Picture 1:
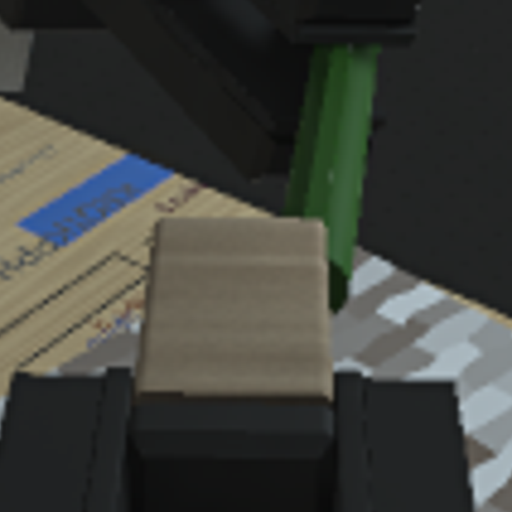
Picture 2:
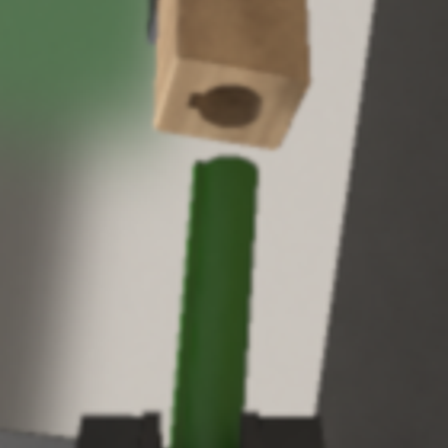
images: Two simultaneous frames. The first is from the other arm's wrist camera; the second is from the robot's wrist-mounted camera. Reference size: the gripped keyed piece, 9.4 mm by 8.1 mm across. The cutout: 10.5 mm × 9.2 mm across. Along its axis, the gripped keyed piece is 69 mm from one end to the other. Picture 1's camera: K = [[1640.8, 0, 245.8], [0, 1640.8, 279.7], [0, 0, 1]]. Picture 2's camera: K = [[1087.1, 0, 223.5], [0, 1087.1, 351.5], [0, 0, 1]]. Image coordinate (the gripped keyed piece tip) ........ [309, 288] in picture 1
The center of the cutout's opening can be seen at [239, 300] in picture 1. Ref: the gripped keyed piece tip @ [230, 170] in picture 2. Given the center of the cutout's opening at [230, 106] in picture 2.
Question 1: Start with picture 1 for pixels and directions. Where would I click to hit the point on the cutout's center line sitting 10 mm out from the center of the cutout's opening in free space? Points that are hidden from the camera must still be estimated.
[240, 247]

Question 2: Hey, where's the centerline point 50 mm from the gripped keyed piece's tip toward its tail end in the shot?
[343, 65]

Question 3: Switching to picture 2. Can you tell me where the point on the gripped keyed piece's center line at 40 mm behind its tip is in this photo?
[212, 439]

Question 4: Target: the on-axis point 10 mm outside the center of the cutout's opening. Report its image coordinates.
[230, 165]

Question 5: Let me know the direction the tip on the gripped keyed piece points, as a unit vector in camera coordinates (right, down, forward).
[0.06, -0.92, 0.38]

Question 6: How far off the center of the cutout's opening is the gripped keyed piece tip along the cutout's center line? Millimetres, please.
5.4 mm

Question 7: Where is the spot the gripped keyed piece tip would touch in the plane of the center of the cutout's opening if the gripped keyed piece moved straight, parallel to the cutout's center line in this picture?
[230, 140]

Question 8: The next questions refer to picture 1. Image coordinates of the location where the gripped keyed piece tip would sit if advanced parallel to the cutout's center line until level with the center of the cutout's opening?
[310, 317]

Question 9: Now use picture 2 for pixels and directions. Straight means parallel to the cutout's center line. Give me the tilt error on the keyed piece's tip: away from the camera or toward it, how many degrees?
Toward the camera, 5°

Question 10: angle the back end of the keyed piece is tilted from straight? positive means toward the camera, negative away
-5°

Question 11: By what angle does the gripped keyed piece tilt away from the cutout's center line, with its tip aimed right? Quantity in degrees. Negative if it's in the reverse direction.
+4

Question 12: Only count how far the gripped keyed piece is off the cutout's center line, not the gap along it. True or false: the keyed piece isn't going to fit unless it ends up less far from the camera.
True

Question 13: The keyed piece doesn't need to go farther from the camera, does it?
No, it doesn't.

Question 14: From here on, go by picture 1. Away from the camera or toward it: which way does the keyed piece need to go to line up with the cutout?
toward

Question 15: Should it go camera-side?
Yes.
